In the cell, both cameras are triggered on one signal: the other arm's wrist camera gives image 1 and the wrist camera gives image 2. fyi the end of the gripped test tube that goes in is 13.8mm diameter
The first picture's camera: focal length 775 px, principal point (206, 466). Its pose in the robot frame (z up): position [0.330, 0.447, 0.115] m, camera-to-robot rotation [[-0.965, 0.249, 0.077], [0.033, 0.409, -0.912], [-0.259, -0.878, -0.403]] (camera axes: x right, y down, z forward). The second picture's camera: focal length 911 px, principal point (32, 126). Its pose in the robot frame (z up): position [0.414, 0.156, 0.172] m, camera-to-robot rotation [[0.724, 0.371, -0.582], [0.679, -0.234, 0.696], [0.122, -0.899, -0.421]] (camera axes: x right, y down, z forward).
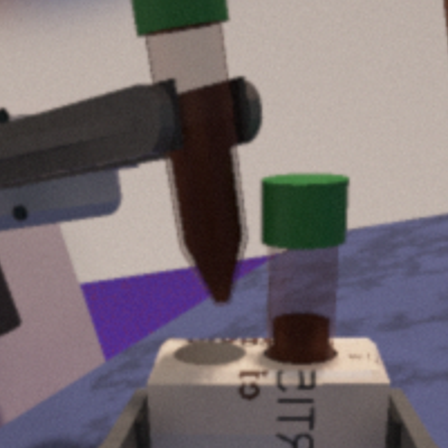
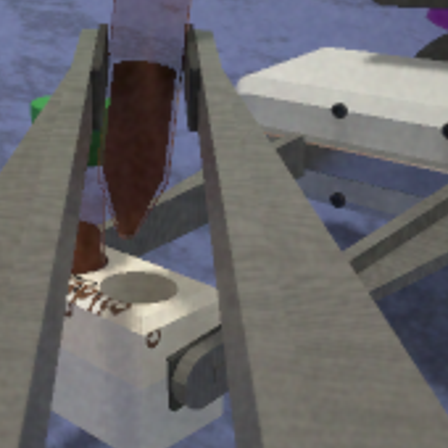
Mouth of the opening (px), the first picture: (209, 352)
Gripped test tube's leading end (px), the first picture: (222, 304)
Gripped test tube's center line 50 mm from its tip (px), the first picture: (183, 28)
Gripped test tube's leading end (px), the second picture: (126, 235)
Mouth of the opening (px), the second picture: (138, 287)
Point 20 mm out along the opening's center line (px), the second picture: (139, 191)
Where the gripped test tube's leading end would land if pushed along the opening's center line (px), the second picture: (125, 283)
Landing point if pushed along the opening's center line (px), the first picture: (223, 352)

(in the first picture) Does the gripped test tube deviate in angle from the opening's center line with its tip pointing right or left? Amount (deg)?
Right, 7 degrees

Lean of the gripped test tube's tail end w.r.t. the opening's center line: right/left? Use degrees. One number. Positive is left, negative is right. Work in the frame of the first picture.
7

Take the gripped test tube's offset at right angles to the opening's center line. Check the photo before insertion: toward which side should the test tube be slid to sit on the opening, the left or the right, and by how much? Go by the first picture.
The left, 2.9 mm

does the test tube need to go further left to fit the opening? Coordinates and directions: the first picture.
yes

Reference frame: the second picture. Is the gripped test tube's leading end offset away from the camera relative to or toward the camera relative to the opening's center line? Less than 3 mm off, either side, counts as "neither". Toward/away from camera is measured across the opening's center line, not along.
neither
